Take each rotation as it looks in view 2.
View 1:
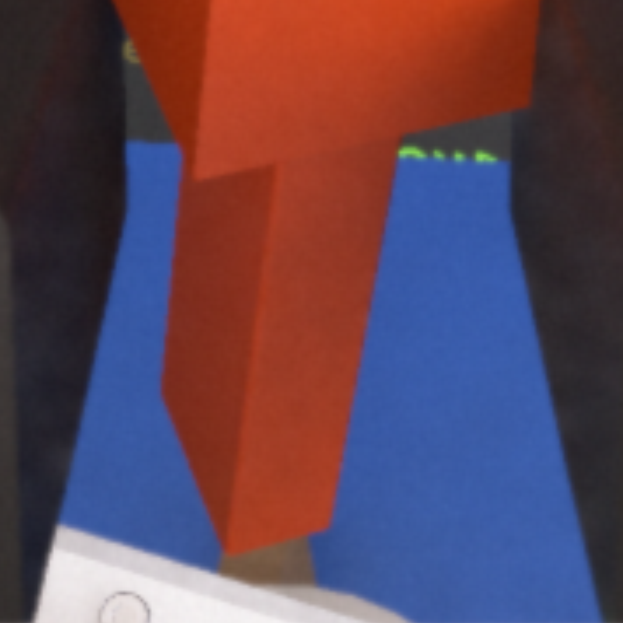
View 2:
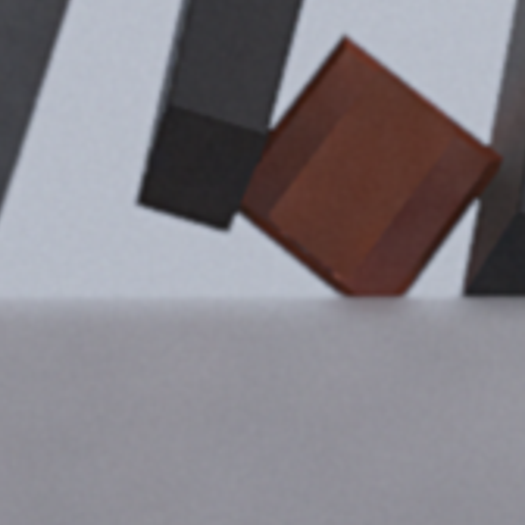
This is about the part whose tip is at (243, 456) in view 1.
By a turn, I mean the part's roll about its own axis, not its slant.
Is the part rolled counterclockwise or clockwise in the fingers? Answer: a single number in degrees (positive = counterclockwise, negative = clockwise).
-21.2

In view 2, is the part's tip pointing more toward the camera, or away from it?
toward
